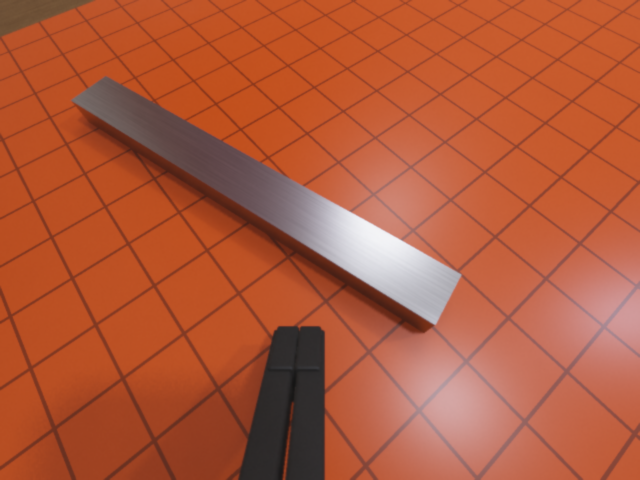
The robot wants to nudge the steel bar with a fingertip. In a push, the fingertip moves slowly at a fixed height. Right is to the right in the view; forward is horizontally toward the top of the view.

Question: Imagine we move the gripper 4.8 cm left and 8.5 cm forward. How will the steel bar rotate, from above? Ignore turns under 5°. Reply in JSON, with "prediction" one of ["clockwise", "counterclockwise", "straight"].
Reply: {"prediction": "straight"}
